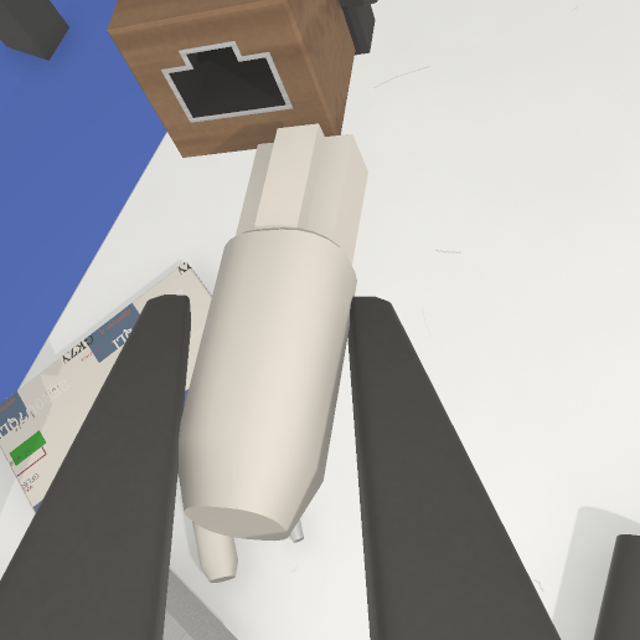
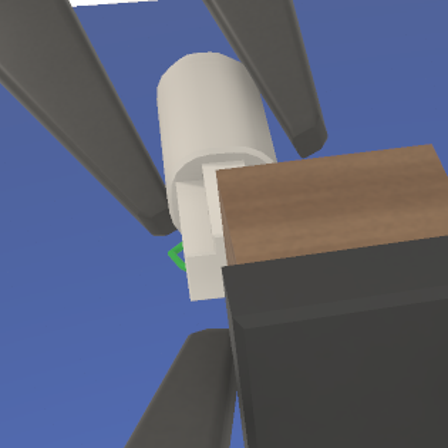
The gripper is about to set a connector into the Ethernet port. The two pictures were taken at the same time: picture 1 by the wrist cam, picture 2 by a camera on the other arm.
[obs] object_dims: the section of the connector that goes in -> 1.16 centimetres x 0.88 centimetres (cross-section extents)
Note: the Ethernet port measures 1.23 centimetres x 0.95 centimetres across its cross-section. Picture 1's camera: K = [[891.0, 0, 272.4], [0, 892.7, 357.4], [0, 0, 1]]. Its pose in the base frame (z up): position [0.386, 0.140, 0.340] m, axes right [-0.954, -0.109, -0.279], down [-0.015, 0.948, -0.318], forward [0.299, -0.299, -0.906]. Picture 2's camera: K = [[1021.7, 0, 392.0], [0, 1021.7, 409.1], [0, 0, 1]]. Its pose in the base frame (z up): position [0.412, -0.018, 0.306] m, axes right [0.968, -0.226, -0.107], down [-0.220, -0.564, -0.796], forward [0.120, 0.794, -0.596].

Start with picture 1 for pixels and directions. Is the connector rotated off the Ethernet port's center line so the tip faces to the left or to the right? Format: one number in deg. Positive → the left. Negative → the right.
-1

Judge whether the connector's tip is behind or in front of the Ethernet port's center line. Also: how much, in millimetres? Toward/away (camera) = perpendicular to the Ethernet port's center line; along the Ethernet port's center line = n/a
Behind, 2.0 mm

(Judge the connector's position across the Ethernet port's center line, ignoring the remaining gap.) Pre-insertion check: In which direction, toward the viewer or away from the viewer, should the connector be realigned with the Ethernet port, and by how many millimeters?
Toward the viewer, 2.0 mm

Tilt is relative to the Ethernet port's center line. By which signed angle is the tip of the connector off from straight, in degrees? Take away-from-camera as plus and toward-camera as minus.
-3°

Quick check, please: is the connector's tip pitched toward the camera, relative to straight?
Yes

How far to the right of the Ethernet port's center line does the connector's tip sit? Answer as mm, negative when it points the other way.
+11.6

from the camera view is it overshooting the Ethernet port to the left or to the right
to the right

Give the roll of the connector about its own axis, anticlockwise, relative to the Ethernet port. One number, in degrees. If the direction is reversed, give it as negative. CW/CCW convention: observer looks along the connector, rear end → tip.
+1

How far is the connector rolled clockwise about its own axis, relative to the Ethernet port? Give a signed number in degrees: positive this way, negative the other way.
-1
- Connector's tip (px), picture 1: (313, 156)
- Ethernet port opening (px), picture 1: (227, 89)
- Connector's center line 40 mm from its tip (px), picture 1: (246, 477)
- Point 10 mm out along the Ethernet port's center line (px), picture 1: (210, 153)
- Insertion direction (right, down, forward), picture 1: [0.16, -0.86, 0.48]
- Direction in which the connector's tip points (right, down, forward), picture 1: [0.18, -0.88, 0.44]
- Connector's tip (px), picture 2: (239, 274)
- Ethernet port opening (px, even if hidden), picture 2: (327, 239)
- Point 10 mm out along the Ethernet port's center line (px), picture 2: (309, 185)
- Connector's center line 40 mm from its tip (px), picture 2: (208, 100)
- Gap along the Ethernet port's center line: 5.2 mm
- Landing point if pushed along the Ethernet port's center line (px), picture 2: (246, 304)
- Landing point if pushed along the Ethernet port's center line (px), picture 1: (319, 123)
